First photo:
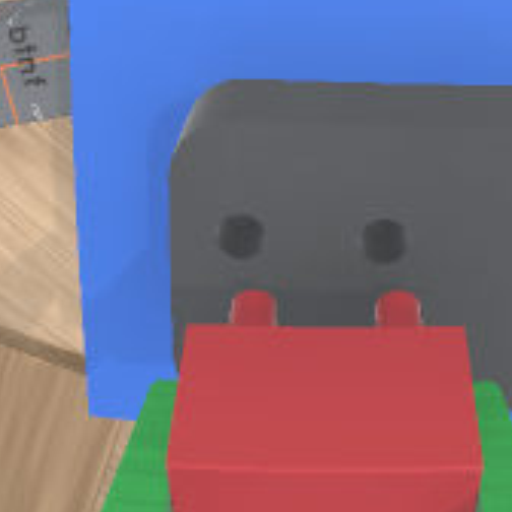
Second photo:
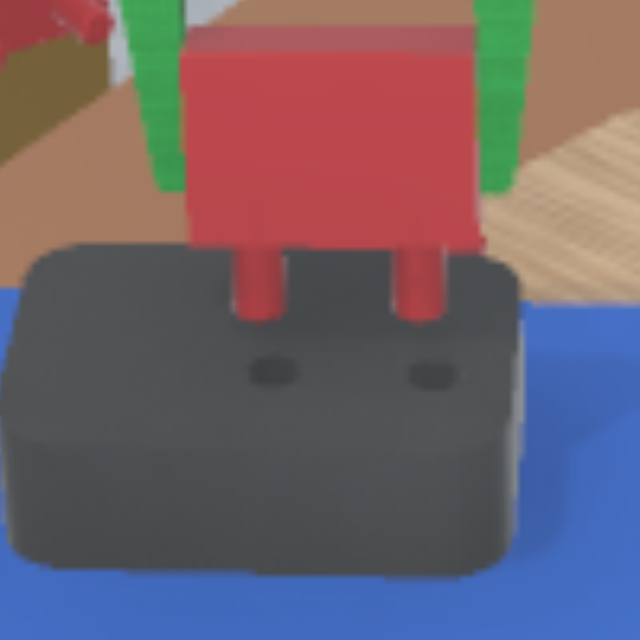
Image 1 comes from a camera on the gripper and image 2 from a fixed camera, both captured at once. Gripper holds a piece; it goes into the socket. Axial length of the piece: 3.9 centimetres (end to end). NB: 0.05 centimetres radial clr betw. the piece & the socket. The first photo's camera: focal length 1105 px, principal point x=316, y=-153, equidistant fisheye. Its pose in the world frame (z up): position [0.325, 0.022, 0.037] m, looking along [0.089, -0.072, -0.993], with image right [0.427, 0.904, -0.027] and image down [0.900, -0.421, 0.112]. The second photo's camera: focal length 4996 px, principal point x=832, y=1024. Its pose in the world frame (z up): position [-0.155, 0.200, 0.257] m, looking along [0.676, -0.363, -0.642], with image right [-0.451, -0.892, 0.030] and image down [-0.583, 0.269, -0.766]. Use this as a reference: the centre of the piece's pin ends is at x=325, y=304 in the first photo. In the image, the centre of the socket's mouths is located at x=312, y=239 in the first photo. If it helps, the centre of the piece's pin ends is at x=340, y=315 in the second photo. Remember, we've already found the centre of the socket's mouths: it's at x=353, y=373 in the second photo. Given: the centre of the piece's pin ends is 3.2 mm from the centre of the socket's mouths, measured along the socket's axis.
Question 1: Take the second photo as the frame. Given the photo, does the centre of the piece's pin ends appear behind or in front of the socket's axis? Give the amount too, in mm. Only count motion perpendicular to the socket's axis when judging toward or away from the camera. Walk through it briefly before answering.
The second photo: leading end at x=340, y=315, socket at x=353, y=373
The first photo: leading end at x=325, y=304, socket at x=312, y=239
Let g be the gap along the axis, d the offset away from the second photo's camera, and s the offset to the right in the second photo
s ≈ -1.5 mm
In the second photo it looks 8.1 mm out along the axis: 0.84 g + 0.54 d = 8.1
In the first photo it looks 10.2 mm out along the axis: 0.45 g + 0.88 d + 0.12 s = 10.2
Solving: g = 3.1 mm, d = 10.2 mm
Answer: 10.2 mm behind
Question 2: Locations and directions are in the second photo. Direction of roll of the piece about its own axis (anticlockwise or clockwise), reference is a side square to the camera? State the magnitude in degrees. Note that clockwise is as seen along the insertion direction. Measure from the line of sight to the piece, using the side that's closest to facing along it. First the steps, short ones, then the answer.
Across its leading end, its midline runs from x=236, y=315 to x=444, y=315
Square to the camera, that would run from x=236, y=317 to x=444, y=312
So it's rolled about 4° clockwise
Answer: 4° clockwise
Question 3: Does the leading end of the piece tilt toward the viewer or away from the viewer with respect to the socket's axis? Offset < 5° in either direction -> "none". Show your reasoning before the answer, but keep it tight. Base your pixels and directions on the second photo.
Leading end at x=340, y=315
30 mm back along its center line: x=332, y=105
If it were straight, that would be at x=333, y=125
The difference has a component of 24.2 px away from the viewer
At about 3.7 px/mm, that's 24.2 / 3.7 = 6.5 mm
Its back end leans asin(6.5 / 30) = 13° that way, so its leading end points toward the viewer
Answer: toward
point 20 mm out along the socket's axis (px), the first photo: x=307, y=303
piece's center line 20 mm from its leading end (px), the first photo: x=325, y=397
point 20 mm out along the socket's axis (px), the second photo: x=348, y=248
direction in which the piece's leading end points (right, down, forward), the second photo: [-0.01, 0.89, 0.46]
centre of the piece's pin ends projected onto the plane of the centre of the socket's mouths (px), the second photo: x=341, y=334
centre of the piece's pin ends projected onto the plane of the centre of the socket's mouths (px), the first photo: x=326, y=294
